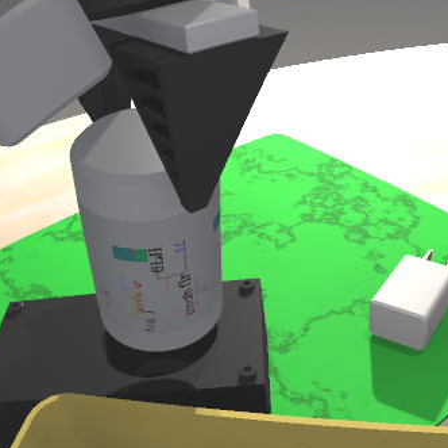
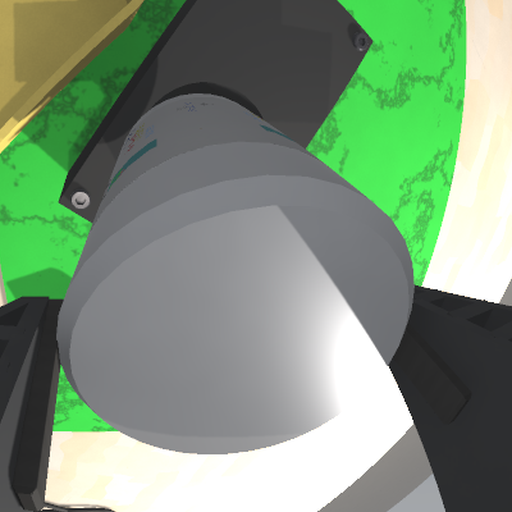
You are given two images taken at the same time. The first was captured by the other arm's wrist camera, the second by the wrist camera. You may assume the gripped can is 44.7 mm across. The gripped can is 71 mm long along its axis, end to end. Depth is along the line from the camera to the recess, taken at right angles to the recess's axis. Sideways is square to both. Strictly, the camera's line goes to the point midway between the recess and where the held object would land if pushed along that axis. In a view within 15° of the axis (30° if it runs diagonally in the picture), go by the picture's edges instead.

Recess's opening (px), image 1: [159, 333]
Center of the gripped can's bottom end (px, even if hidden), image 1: [161, 308]
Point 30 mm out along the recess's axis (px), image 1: [142, 271]
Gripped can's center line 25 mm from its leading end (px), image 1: [155, 256]
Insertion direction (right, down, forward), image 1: [0.04, 0.76, 0.65]
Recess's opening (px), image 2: [205, 154]
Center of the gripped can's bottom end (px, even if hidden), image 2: [197, 172]
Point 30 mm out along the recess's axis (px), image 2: [236, 182]
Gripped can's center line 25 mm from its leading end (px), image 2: [208, 208]
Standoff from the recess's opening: 0.0161 m
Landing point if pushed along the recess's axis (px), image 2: [185, 158]
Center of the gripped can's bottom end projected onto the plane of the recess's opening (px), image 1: [170, 340]
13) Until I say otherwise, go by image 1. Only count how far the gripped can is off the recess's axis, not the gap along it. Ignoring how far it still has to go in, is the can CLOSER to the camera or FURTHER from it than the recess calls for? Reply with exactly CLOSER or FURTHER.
CLOSER
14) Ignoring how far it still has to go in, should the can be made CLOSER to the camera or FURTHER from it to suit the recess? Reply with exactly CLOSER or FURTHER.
FURTHER
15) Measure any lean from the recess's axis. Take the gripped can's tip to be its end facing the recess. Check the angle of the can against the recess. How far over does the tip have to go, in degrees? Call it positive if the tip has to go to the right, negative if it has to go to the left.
+5°
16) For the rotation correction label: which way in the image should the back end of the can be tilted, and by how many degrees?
Left, 5°
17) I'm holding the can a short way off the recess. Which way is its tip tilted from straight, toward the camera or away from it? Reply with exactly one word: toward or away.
away
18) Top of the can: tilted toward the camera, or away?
Toward
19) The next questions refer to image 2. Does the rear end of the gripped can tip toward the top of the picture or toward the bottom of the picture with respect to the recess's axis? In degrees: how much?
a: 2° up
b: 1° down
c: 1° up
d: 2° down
d
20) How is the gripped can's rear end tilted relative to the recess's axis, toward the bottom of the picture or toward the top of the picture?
Down
